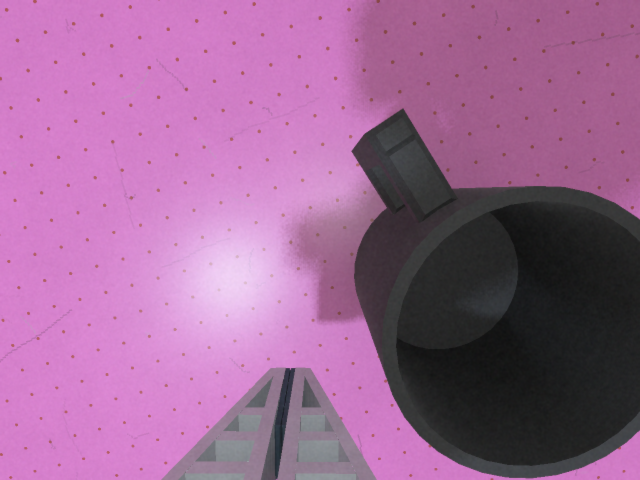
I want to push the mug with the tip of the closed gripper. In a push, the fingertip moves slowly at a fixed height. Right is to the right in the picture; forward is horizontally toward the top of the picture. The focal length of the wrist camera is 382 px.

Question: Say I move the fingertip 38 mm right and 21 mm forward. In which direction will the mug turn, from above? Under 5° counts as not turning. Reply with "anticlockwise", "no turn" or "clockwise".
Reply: no turn
